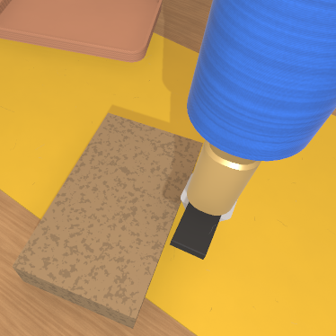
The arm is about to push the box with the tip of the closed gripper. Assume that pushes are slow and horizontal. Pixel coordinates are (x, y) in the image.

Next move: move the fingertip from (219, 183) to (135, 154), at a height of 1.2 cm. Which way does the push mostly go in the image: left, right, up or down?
left

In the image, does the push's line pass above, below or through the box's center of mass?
Above it

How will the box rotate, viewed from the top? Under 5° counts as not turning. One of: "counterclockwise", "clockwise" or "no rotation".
counterclockwise
